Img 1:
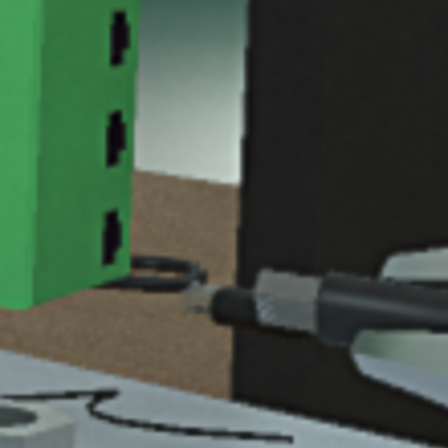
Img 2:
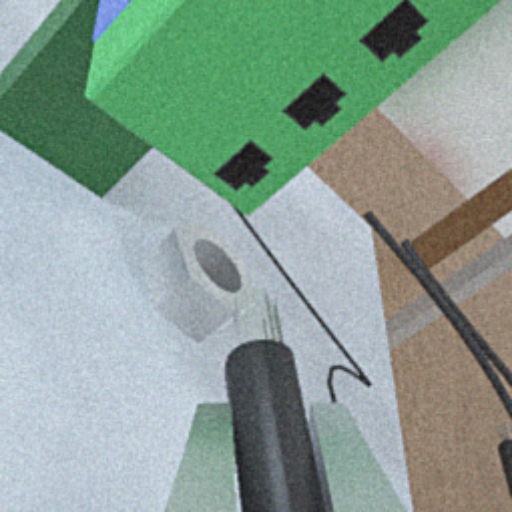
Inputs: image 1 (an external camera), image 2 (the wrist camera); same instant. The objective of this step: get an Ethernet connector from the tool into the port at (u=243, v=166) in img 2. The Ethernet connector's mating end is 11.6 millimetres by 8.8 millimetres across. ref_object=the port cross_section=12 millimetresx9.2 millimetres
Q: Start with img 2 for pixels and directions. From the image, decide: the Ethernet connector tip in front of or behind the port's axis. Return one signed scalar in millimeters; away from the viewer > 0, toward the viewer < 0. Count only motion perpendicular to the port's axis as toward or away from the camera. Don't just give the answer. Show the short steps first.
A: Img 2: tip at (249, 306), port at (243, 166)
Img 1: tip at (260, 296), port at (110, 237)
Let g be the gap along the axis, d the offset away from img 2's camera, and s the offset to the right in img 2
s ≈ -3.0 mm
In img 2 it looks 30.6 mm out along the axis: 0.56 g + 0.83 d + 0.01 s = 30.6
In img 1 it looks 36.0 mm out along the axis: 0.91 g + 0.37 d + 0.2 s = 36.0
Solving: g = 34.7 mm, d = 13.5 mm
=> 13.5
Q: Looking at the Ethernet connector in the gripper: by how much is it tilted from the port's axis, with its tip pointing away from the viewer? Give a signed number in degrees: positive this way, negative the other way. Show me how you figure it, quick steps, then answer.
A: If it were straight, the Ethernet connector would be seen about 45° from end-on
It's seen about 51° from end-on
Its back end leans 51 - 45 = 6° away from the viewer, so its tip points toward the viewer
=> -6
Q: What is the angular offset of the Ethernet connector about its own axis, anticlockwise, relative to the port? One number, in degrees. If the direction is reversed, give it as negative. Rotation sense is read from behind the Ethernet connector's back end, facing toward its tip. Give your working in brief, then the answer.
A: Across its tip, its midline runs from (229, 307) to (269, 305)
Matched to the port, that would run from (235, 298) to (263, 314)
So it's rolled about 42° anticlockwise
=> 42
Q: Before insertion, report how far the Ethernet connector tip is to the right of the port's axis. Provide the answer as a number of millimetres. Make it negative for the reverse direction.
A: -3.0
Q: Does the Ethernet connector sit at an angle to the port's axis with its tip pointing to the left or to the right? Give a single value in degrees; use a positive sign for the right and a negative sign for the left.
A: -1
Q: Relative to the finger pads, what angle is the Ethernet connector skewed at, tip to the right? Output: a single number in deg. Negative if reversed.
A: -4
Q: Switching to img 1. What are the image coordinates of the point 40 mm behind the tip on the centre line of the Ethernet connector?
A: (431, 324)
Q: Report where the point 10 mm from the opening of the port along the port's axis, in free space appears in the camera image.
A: (148, 242)
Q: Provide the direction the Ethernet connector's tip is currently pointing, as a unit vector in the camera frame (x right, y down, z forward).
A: [-0.91, -0.12, 0.40]
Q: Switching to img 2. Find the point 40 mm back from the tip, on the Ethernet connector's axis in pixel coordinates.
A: (277, 478)
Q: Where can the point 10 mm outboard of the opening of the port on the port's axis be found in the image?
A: (246, 189)
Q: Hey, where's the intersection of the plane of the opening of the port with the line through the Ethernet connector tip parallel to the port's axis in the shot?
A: (237, 211)
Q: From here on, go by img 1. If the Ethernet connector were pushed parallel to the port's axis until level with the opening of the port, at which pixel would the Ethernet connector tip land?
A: (123, 278)
